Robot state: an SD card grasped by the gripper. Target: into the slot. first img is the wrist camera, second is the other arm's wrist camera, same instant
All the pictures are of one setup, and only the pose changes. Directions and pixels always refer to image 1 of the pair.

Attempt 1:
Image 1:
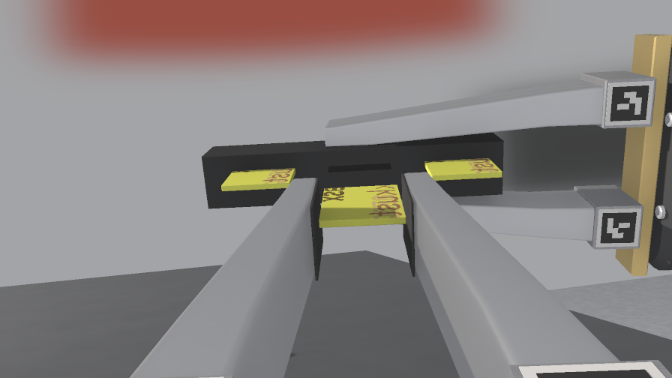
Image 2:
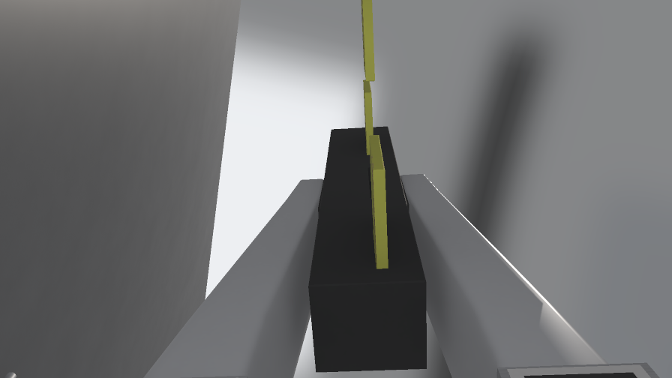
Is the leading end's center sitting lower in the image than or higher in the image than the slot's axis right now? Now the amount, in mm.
0 mm
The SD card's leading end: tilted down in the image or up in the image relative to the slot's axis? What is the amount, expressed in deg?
0 deg
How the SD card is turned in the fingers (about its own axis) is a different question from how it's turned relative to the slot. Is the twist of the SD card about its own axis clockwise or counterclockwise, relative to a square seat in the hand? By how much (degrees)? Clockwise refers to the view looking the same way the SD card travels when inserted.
0 deg
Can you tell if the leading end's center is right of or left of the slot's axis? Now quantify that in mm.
0 mm
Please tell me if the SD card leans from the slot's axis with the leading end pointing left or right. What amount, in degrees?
0 deg
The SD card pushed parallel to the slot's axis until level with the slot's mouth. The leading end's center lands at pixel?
(359, 167)
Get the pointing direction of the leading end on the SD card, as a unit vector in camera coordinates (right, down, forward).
[0.03, -0.29, 0.96]
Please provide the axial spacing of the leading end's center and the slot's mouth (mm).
29

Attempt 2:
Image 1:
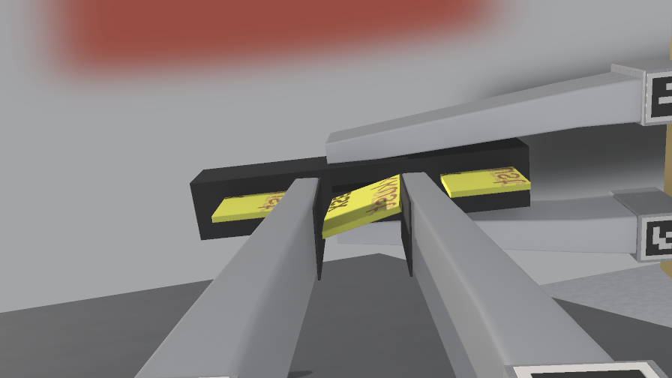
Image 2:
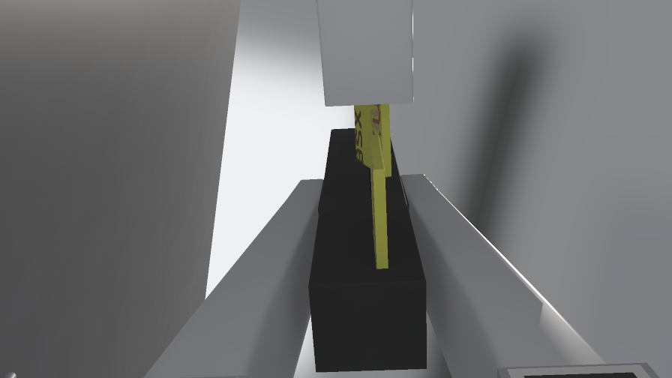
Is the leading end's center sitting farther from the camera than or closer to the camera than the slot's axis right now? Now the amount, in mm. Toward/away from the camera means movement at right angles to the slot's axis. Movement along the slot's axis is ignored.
0 mm
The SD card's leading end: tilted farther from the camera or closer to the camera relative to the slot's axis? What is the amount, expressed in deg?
0 deg
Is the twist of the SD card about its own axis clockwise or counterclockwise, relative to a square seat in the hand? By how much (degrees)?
19 deg counterclockwise
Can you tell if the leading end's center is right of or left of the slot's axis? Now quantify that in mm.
0 mm
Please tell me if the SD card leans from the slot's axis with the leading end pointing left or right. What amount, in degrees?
5 deg right
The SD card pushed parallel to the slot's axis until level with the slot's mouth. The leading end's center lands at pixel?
(367, 185)
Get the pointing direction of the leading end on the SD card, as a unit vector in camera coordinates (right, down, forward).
[0.12, -0.29, 0.95]
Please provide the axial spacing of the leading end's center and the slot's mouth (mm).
4

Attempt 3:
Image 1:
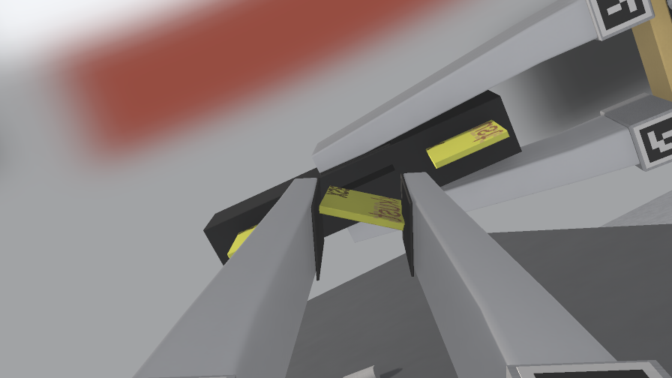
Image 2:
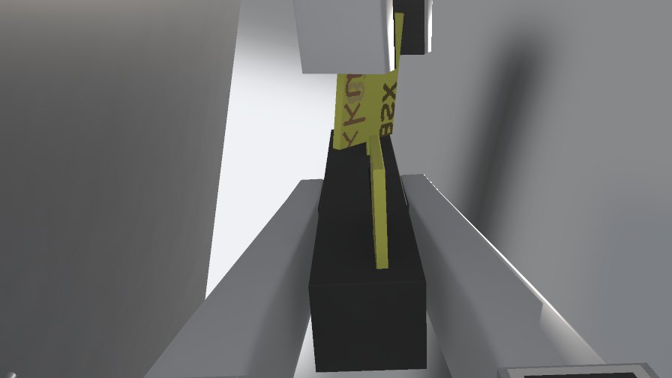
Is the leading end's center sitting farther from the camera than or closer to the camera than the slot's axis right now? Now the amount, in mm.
2 mm farther
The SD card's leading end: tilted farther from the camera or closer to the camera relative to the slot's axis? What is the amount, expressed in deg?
6 deg farther
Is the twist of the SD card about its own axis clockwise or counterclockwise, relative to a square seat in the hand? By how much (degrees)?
14 deg clockwise
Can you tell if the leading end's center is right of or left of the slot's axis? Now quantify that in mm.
1 mm right
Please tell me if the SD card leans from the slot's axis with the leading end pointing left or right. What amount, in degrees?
3 deg right
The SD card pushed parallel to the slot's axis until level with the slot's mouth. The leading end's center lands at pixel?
(364, 186)
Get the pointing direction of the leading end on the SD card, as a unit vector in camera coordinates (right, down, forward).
[0.08, -0.18, 0.98]
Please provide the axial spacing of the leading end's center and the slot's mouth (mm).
11

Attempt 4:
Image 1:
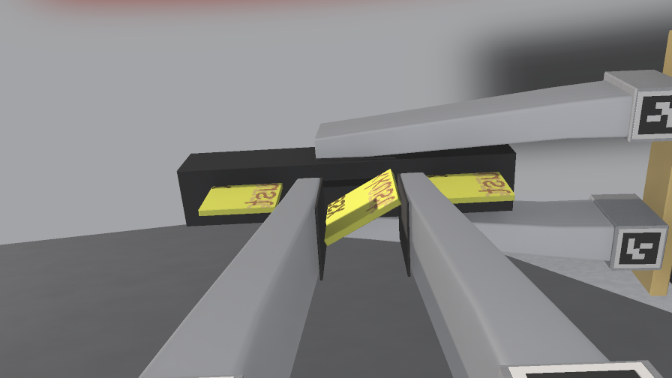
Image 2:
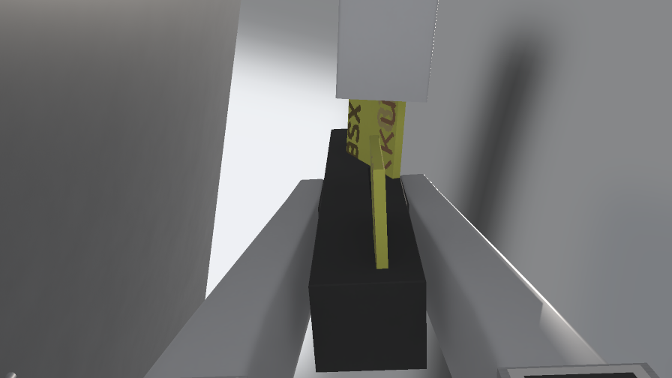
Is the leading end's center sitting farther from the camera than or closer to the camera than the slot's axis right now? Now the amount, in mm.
0 mm
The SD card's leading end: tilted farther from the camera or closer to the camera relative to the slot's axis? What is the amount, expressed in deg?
6 deg farther
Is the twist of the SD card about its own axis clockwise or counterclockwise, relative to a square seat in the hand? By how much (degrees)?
28 deg counterclockwise
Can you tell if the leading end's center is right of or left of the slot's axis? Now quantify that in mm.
2 mm right
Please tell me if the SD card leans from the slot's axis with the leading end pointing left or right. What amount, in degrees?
0 deg
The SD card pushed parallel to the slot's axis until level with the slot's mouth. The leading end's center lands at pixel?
(360, 183)
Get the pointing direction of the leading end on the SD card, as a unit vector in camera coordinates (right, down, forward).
[0.03, -0.29, 0.96]
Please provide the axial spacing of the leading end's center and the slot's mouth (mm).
5

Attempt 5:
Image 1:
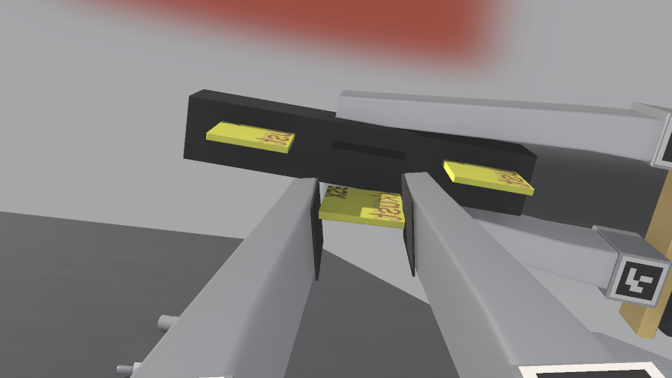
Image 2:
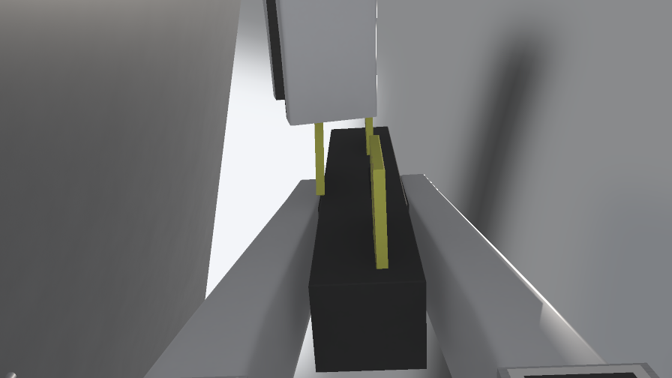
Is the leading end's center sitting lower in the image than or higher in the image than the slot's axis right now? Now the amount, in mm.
14 mm lower
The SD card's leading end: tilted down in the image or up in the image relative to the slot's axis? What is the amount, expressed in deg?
3 deg down
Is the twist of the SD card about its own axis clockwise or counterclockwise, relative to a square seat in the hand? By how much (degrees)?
9 deg clockwise
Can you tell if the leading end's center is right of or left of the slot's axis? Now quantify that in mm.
2 mm left
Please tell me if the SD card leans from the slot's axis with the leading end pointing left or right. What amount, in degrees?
2 deg right
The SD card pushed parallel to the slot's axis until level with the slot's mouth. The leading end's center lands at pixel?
(363, 191)
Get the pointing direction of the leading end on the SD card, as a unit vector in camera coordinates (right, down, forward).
[0.07, -0.23, 0.97]
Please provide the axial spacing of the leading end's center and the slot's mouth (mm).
1
